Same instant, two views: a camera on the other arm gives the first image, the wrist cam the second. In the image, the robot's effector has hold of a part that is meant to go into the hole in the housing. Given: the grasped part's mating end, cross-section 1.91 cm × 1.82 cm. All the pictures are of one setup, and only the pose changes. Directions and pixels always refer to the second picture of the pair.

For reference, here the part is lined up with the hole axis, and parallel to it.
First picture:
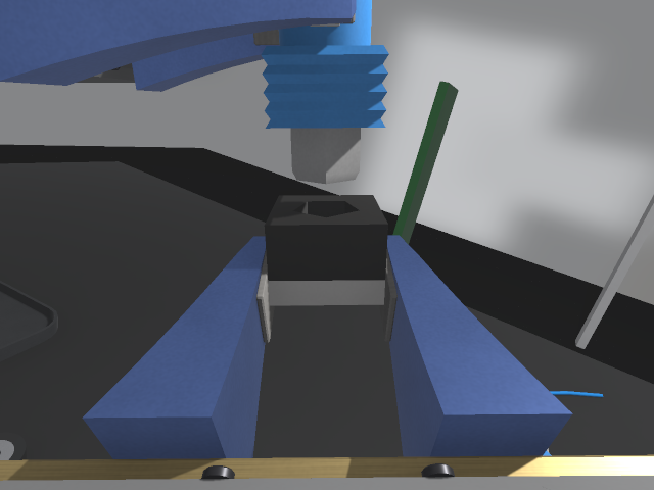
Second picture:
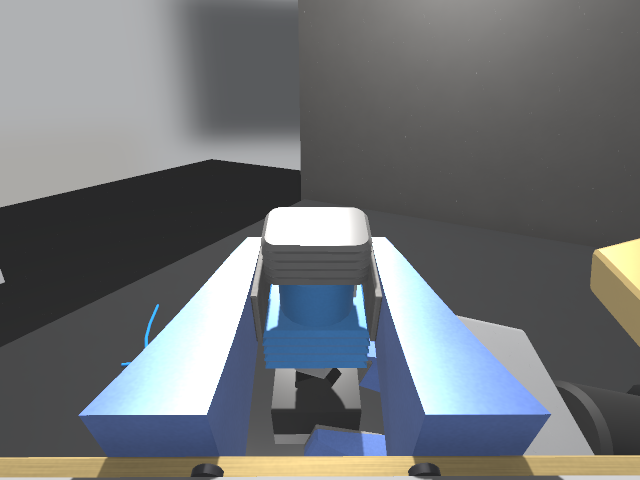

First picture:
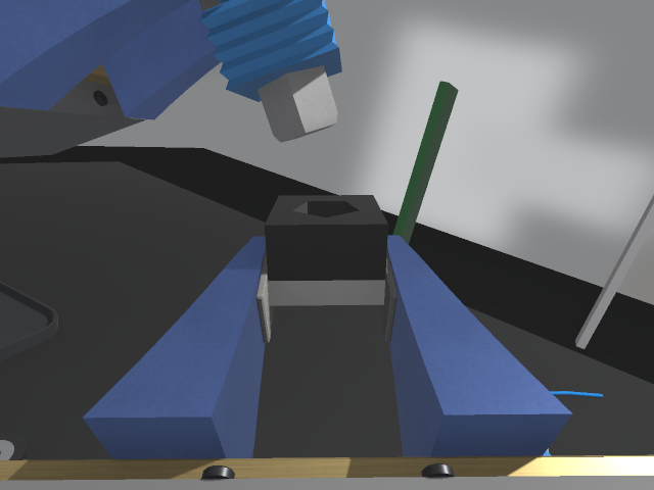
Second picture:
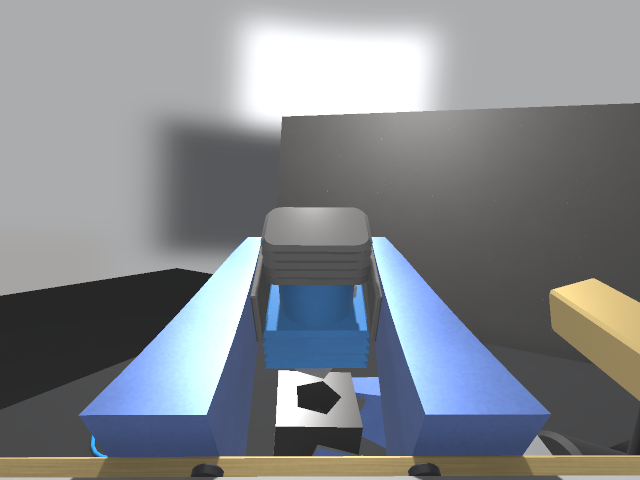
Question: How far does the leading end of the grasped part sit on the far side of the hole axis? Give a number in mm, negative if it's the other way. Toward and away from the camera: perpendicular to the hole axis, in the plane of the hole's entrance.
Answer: -5.0
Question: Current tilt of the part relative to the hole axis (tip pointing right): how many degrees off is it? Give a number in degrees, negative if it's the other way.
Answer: 3
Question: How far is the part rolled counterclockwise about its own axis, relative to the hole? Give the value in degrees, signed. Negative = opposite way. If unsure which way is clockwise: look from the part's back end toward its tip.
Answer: -3
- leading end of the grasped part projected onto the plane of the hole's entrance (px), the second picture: x=311, y=404

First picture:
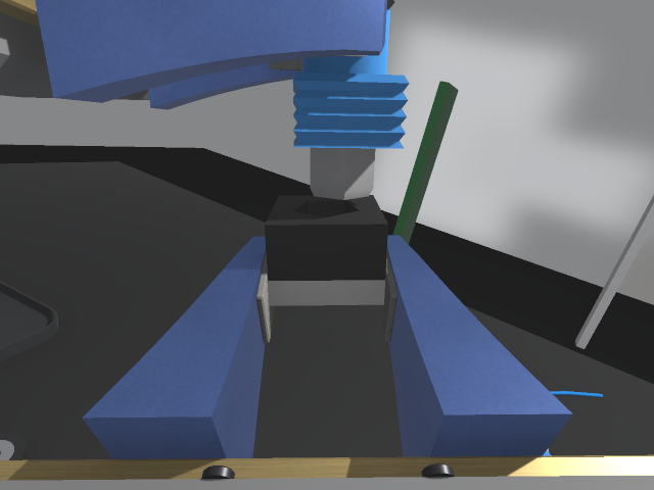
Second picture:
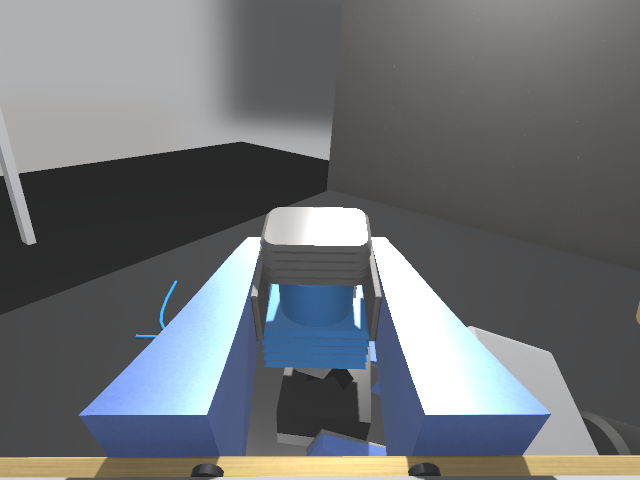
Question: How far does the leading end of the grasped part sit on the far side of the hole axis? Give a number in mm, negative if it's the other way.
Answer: 4.5
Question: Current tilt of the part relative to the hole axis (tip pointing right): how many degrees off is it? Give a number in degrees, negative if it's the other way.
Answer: 3
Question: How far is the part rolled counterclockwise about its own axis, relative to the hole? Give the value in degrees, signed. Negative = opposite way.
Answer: 4
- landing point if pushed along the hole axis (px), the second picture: x=316, y=364
